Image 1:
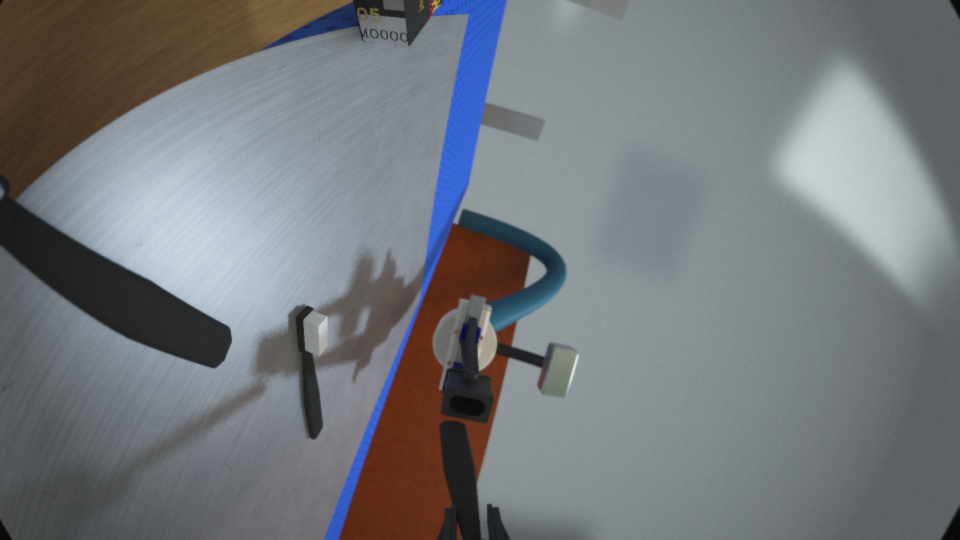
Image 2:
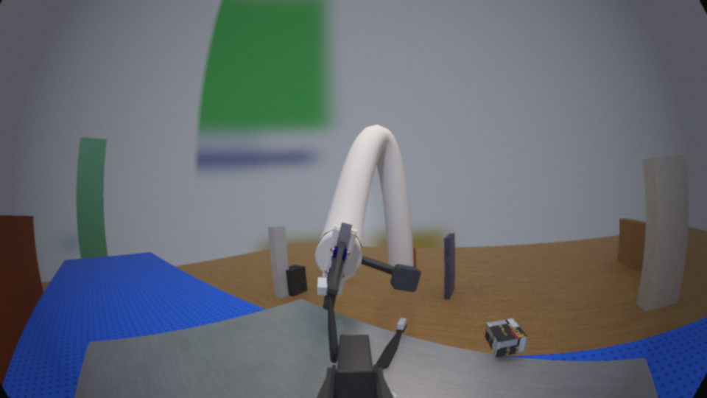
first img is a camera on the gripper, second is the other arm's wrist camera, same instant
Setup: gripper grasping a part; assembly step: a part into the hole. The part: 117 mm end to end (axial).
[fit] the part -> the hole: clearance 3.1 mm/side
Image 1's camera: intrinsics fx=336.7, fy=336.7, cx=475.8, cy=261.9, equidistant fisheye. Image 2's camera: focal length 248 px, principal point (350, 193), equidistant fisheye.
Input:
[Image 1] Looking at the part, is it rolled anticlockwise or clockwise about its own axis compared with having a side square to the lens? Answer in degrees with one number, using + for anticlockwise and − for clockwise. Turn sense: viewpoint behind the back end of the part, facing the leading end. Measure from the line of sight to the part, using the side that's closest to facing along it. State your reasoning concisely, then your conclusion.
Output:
Across its leading end, its midline runs from (444, 422) to (459, 423)
Square to the camera, that would run from (444, 423) to (459, 421)
So it's rolled about 14° clockwise
Final answer: -14
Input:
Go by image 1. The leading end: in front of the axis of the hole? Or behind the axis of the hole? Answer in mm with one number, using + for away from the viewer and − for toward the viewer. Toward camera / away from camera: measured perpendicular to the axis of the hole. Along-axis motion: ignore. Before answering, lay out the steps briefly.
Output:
Image 1: leading end at (452, 422), hole at (467, 406)
Image 2: leading end at (334, 358), hole at (354, 352)
Let g be the gap along the axis, d the offset away from image 1's camera, and s the offset to the right in image 1
s ≈ -8.9 mm
In image 1 it looks 10.3 mm out along the axis: 0.39 g + 0.92 d + 0.05 s = 10.3
In image 2 it looks -4.3 mm out along the axis: 0.6 g + 0.18 d + 0.78 s = -4.3
Solving: g = 1.0 mm, d = 11.2 mm
Final answer: 11.2
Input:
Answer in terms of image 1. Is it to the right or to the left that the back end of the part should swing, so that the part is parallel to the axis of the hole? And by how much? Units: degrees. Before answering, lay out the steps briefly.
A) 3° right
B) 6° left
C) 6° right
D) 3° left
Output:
Leading end at (452, 422)
50 mm back along its center line: (460, 476)
If it were straight, that would be at (449, 465)
The difference has a component of 11.5 px to the right
At about 2.08 px/mm, that's 11.5 / 2.08 = 5.5 mm
Its back end leans asin(5.5 / 50) = 6° that way, so its leading end points to the left
Final answer: B
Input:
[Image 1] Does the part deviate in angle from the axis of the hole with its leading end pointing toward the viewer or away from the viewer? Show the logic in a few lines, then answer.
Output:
If it were straight, the part would be seen about 26° from end-on
It's seen about 34° from end-on
Its back end leans 34 - 26 = 8° away from the viewer, so its leading end points toward the viewer
Final answer: Toward
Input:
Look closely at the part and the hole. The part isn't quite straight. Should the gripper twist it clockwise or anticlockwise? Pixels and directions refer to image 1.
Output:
clockwise
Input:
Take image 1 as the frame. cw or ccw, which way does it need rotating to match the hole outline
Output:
cw
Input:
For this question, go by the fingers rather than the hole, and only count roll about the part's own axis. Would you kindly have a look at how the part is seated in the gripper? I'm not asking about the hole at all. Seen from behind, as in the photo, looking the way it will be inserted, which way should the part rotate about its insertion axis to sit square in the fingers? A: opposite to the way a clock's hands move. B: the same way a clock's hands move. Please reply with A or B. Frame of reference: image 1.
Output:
A
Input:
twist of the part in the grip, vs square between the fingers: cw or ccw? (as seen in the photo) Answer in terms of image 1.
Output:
cw
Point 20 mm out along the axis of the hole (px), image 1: (467, 419)
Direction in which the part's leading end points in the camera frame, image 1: [-0.15, -0.12, 0.98]
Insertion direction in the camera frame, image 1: [-0.04, 0.03, 1.00]
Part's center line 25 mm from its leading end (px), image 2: (332, 336)
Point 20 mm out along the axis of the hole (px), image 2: (353, 337)
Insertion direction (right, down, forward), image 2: [0.00, 0.00, -1.00]
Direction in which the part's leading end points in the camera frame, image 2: [0.12, 0.14, -0.98]
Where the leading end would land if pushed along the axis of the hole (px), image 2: (334, 359)
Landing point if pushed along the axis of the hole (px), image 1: (452, 422)
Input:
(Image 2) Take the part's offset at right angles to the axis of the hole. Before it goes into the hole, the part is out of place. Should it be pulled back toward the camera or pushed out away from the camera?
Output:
Pulled back
